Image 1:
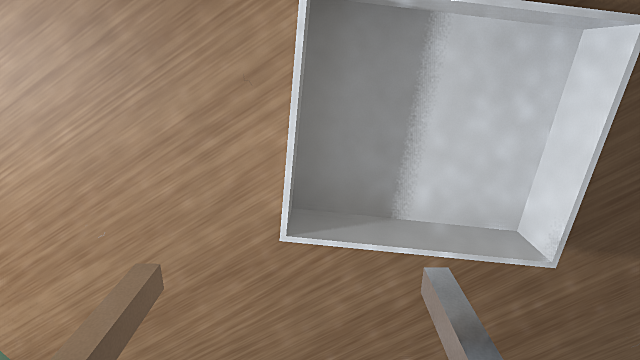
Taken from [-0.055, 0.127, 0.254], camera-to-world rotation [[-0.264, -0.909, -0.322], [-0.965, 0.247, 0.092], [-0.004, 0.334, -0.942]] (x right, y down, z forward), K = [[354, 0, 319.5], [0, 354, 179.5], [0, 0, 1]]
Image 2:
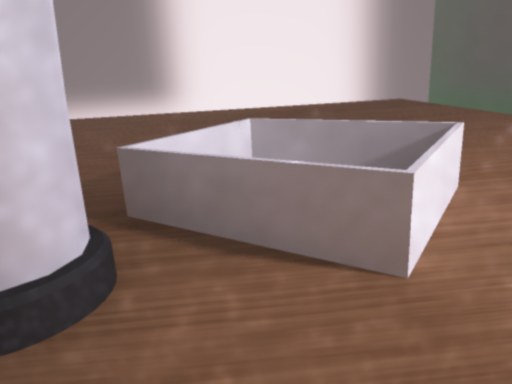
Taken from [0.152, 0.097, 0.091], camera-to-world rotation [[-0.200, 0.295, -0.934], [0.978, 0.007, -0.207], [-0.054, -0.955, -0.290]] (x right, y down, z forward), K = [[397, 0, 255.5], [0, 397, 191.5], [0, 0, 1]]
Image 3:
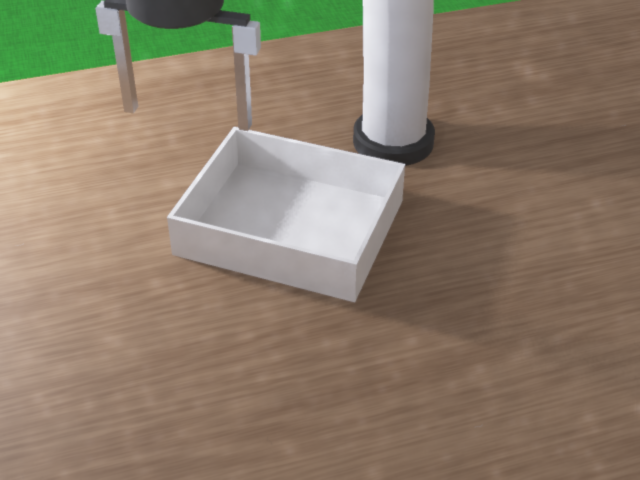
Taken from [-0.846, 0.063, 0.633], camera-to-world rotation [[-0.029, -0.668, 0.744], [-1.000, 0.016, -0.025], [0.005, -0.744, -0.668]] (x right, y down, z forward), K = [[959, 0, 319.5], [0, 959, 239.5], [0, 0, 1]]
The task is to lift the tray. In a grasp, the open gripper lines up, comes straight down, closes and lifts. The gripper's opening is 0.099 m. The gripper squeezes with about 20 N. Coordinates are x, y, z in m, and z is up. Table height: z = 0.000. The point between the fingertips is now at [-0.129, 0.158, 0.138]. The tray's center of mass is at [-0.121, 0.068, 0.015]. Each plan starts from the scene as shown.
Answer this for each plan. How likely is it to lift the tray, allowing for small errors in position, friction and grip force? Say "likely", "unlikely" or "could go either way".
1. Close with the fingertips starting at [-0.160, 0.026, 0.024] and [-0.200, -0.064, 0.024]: likely
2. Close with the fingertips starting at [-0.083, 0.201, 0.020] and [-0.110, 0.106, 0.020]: likely
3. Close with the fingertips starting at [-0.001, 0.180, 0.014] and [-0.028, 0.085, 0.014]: unlikely
